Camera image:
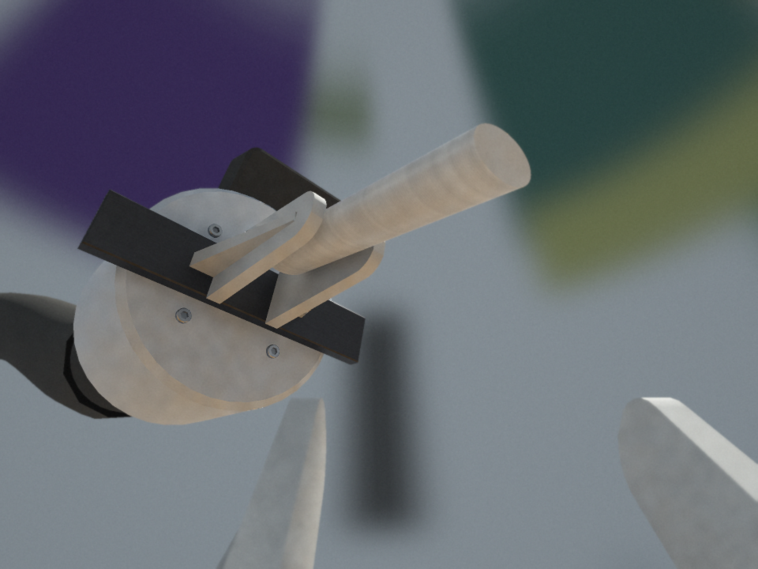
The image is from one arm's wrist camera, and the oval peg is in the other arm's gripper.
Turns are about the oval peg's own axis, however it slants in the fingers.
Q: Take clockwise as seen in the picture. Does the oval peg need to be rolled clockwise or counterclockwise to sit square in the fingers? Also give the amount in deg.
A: 8° clockwise
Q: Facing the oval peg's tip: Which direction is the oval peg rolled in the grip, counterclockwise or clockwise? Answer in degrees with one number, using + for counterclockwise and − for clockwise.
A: 8
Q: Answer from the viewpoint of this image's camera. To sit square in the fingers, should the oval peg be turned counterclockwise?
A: no
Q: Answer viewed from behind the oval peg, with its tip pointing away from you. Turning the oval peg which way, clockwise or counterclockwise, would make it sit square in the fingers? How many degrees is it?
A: 8° counterclockwise
